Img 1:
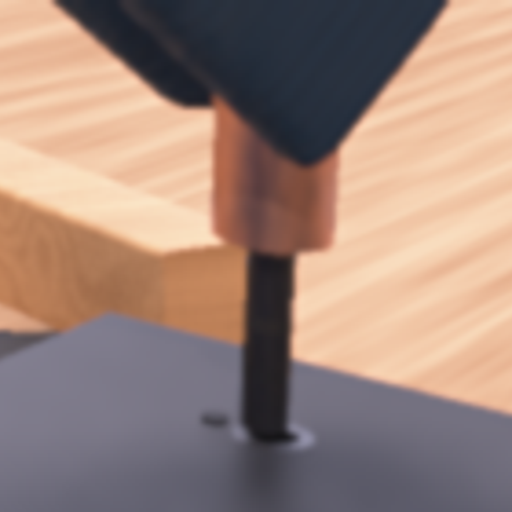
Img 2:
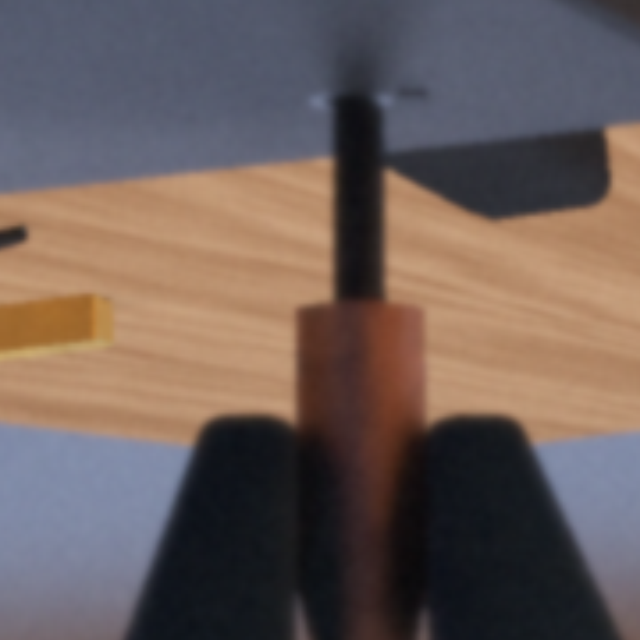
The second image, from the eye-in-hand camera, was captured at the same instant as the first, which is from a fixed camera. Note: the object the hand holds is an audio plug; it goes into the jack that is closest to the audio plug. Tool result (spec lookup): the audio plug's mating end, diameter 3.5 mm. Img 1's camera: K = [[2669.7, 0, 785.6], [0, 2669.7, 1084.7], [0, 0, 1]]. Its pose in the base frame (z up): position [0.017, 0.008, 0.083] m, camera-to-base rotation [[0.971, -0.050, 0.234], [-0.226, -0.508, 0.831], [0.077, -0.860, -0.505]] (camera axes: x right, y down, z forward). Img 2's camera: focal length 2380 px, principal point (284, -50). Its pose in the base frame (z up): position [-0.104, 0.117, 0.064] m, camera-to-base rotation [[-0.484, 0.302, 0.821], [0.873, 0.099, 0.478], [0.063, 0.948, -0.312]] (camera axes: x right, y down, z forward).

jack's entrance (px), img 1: (273, 436)
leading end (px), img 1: (263, 432)
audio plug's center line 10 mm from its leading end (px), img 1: (270, 293)
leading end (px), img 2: (358, 100)
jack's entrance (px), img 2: (351, 100)
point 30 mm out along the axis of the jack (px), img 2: (354, 559)
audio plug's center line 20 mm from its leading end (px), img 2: (360, 402)
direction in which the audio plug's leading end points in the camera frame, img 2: [0.00, -0.96, 0.28]
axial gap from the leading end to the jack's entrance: 0.2 mm
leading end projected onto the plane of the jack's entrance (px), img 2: (358, 98)
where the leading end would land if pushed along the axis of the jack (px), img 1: (263, 434)
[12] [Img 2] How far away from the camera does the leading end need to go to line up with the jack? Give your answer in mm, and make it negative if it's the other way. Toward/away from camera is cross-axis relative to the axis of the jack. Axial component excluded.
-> 0.5
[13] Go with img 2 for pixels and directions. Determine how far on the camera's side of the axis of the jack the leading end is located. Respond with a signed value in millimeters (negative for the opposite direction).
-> 0.5
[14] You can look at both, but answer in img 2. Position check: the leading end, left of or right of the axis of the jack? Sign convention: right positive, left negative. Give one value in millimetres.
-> 0.5
